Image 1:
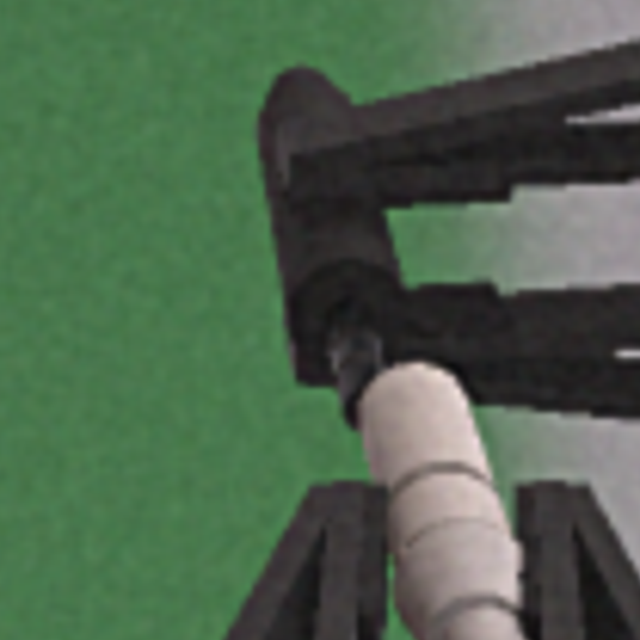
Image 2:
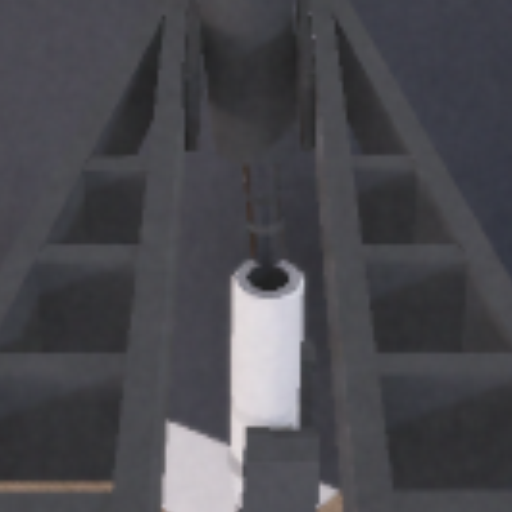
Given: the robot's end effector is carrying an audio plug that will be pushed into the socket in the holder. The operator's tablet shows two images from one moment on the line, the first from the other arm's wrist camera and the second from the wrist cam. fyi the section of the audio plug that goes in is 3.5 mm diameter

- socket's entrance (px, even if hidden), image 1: (412, 412)
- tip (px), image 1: (370, 414)
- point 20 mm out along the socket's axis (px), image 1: (380, 300)
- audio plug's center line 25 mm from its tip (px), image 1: (334, 247)
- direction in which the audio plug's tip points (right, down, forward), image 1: [0.13, 0.53, -0.84]
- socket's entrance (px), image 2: (268, 277)
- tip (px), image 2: (268, 258)
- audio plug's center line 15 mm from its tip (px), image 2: (257, 131)
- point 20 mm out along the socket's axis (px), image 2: (272, 103)
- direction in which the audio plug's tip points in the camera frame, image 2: [0.10, 0.87, 0.48]
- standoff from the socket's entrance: 0 mm
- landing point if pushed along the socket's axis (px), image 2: (268, 260)
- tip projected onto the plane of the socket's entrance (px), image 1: (370, 415)

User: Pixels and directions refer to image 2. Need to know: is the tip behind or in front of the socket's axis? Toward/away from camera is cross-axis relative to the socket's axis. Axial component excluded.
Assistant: behind

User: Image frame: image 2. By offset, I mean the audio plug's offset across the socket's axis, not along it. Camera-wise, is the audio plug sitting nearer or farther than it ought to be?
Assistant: farther

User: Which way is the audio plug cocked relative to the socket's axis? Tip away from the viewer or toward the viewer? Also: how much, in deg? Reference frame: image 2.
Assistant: 0 degrees

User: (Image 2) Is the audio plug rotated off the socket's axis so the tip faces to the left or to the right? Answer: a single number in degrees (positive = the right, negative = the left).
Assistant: 6

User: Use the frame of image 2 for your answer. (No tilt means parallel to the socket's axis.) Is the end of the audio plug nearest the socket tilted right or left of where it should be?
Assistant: right
